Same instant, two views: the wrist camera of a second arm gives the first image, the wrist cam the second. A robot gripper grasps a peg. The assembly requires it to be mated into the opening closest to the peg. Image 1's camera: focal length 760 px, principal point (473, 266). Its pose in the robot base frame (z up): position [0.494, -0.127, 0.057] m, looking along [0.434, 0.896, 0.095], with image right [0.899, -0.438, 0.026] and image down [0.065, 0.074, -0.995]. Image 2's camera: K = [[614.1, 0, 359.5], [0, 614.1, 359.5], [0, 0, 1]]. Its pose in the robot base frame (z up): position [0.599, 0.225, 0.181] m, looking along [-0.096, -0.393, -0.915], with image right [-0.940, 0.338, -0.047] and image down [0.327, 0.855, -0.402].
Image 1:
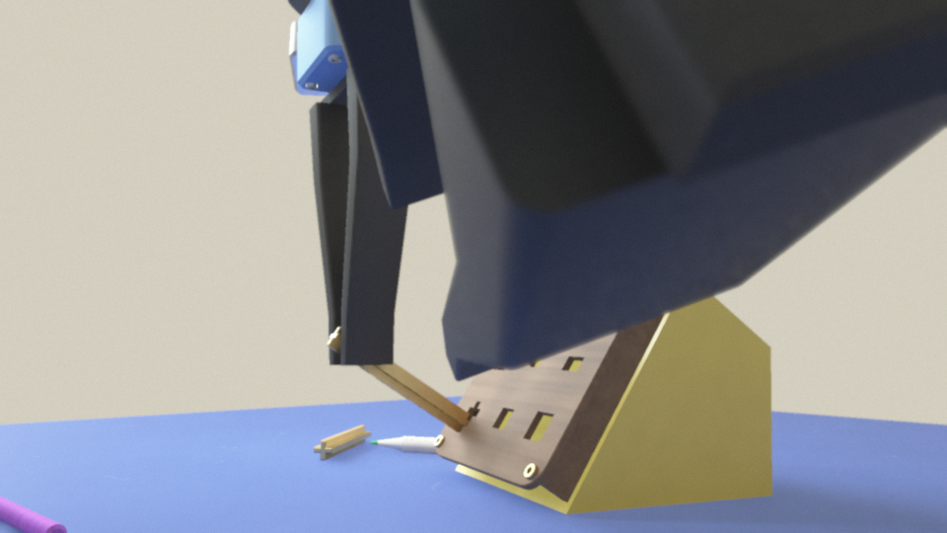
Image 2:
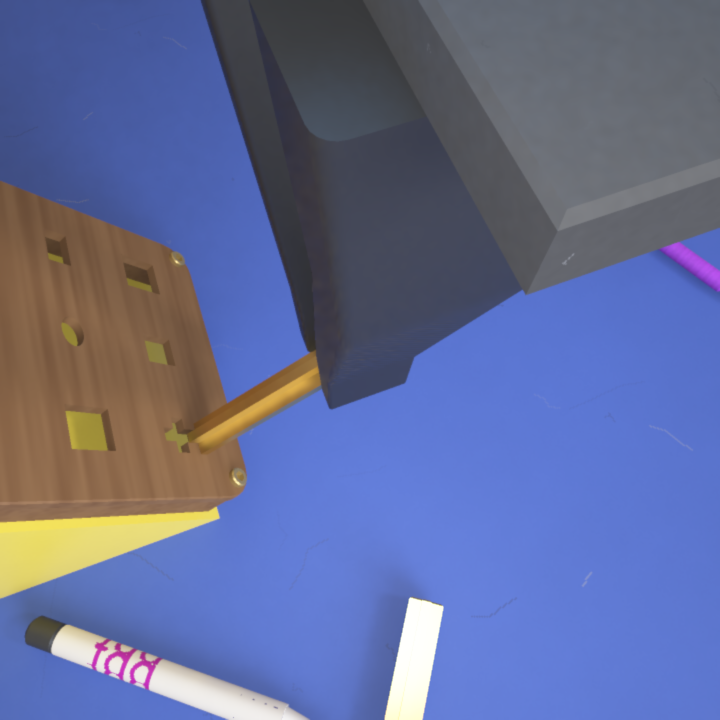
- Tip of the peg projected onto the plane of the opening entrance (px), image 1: (464, 424)
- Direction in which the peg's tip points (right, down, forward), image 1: [0.77, 0.58, 0.28]
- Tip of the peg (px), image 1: (464, 423)
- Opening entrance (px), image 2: (180, 435)
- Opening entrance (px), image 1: (473, 411)
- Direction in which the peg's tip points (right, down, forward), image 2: [-0.79, 0.46, 0.42]
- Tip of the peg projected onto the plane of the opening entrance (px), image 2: (198, 440)
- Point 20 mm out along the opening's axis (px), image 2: (231, 399)
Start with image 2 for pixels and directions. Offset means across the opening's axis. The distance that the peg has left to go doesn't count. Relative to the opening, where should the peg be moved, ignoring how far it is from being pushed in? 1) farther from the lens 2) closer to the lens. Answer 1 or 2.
2
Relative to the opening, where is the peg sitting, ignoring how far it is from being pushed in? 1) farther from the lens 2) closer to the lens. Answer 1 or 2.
1
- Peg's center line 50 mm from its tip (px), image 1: (367, 358)
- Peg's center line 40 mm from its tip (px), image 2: (310, 374)
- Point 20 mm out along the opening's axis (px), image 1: (436, 386)
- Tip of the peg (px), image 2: (199, 439)
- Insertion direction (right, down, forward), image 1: [0.74, 0.59, 0.31]
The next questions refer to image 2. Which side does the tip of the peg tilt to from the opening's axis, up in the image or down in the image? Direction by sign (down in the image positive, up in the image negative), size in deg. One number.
-2
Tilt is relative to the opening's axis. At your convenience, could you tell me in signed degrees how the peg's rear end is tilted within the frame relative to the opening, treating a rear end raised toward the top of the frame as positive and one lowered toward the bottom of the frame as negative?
-2°
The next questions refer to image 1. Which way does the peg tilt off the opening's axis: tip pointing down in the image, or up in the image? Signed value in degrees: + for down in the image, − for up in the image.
-1
